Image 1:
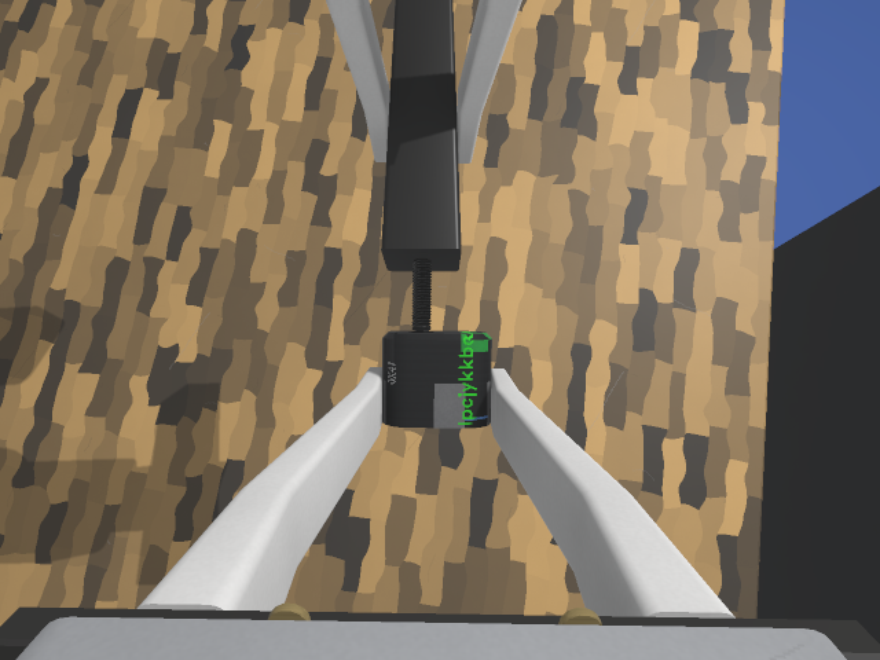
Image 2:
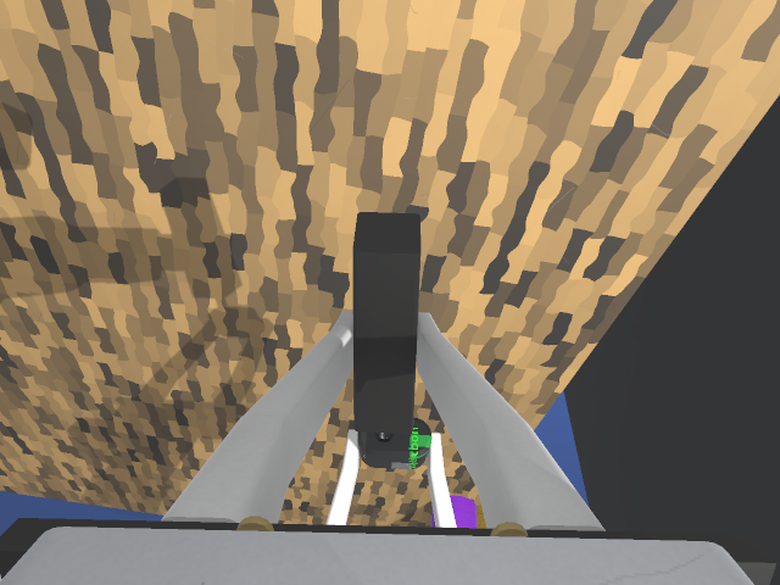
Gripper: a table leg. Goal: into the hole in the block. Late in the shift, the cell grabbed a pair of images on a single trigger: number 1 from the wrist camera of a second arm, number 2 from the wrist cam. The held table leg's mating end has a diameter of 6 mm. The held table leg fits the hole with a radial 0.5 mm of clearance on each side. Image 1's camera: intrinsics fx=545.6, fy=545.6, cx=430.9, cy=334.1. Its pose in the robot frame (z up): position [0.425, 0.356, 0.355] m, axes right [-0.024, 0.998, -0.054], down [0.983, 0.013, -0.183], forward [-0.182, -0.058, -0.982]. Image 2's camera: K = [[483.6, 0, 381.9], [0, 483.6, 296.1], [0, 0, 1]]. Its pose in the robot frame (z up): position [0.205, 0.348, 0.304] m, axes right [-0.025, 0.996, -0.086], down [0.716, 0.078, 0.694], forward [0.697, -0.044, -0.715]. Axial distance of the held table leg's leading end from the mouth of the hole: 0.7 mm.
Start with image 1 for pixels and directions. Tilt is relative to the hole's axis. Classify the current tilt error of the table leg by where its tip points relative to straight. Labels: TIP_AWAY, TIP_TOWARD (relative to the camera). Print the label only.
TIP_TOWARD
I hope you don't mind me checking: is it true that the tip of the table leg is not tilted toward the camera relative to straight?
No
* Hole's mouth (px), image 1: (421, 331)
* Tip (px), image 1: (421, 329)
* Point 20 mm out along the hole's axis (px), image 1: (422, 264)
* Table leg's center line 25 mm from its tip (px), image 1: (422, 249)
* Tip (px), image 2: (383, 433)
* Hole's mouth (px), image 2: (383, 433)
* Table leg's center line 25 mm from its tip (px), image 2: (384, 401)
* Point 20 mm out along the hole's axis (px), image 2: (384, 419)
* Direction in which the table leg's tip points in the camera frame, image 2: [-0.01, 0.71, 0.71]
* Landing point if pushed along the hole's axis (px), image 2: (383, 433)
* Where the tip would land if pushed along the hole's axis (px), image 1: (421, 331)
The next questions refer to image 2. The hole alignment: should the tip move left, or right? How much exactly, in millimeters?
0 mm
